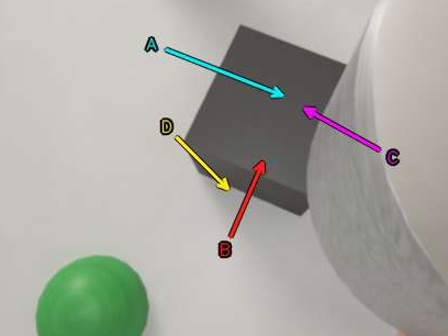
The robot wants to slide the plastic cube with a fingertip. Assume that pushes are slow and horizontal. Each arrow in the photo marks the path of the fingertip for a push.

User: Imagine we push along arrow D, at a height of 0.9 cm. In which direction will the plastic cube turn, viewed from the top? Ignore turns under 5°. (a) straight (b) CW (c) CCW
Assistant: c
